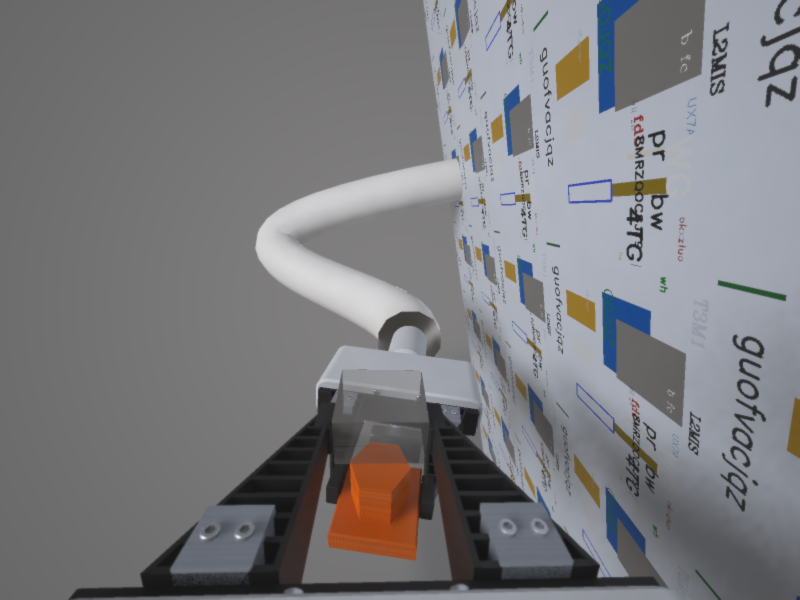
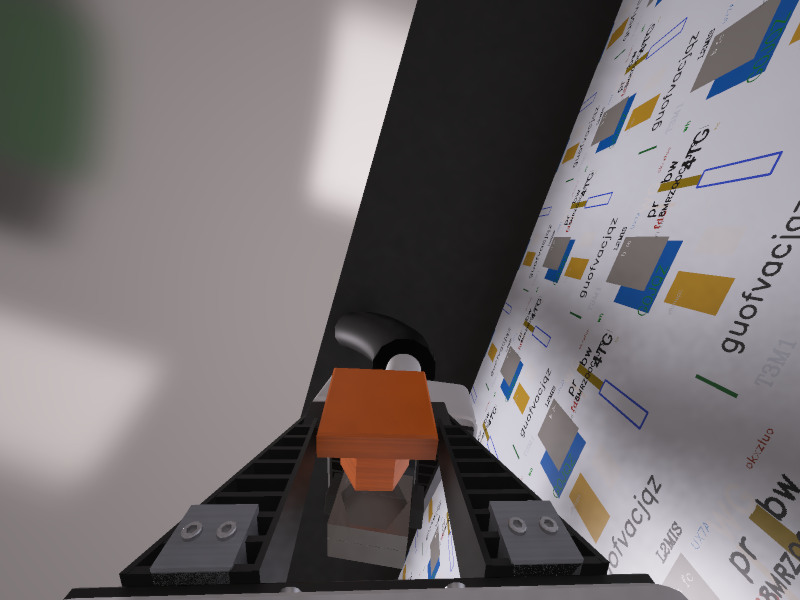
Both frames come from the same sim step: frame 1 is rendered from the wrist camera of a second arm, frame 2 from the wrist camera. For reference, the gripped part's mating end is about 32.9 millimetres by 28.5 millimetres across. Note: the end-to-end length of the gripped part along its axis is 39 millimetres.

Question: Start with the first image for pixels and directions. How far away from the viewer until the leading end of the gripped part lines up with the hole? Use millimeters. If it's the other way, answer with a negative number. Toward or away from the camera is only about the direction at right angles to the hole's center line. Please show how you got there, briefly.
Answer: Leading end at (380, 464), hole at (380, 432)
Gap along the axis ≈ 29.6 mm
Pushed straight in, it lands at (381, 423)
Its miss has a component of 9.2 px away from the viewer
Scale that way ≈ 1.58 px/mm
Offset = 9.2 / 1.58 = 5.8 mm
Answer: -5.8
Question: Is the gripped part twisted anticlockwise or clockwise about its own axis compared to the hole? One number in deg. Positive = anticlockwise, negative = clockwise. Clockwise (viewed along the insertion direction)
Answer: +9
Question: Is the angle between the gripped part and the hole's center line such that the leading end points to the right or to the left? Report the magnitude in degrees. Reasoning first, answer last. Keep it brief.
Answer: Leading end at (380, 464)
30 mm back along its center line: (379, 501)
If it were straight, that would be at (379, 501)
The difference has a component of 0.0 px to the left
At about 1.75 px/mm, that's 0.0 / 1.75 = 0.0 mm
Its rear end leans asin(0.0 / 30) = 0° that way
Answer: 0°
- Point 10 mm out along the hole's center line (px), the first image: (380, 447)
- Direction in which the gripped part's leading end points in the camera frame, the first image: [0.04, -0.91, -0.42]
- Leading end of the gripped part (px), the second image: (374, 464)
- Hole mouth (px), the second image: (373, 498)
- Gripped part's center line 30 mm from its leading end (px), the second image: (378, 414)
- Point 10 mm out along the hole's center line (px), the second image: (374, 484)
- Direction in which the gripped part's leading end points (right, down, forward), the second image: [-0.08, 0.93, 0.35]
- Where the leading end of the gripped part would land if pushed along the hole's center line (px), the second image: (371, 508)
